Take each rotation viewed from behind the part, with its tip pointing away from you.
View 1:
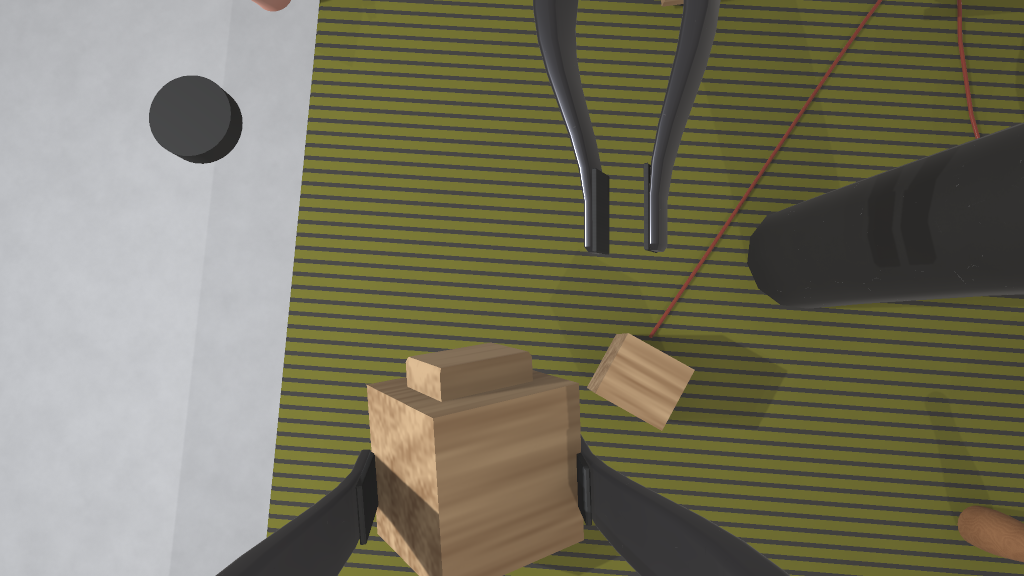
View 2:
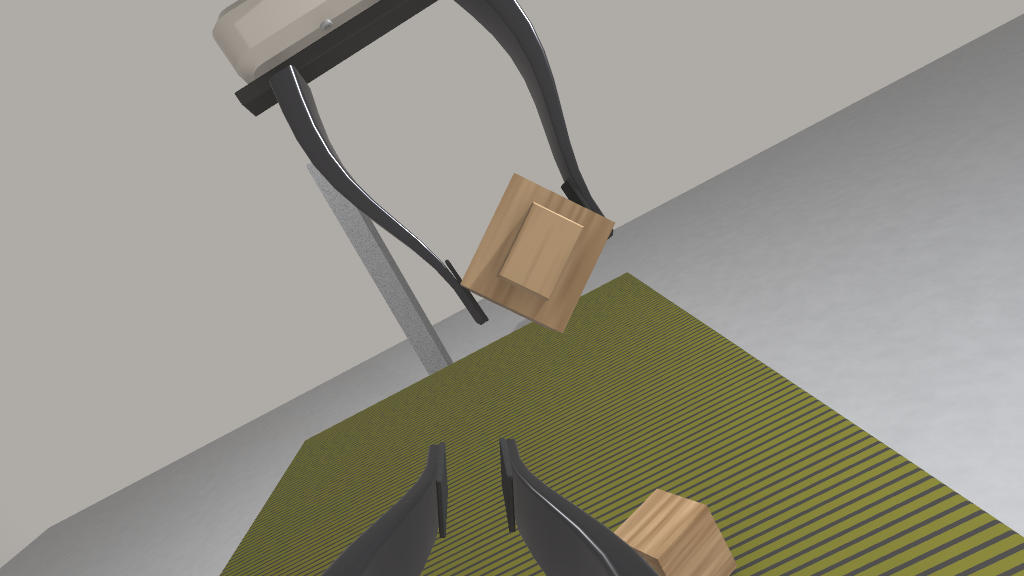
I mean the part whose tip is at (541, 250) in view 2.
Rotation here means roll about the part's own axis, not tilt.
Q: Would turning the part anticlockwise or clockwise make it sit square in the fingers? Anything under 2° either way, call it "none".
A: Anticlockwise
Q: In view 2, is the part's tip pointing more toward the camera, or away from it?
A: Toward
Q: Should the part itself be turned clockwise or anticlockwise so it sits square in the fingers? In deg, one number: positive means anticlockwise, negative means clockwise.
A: 30
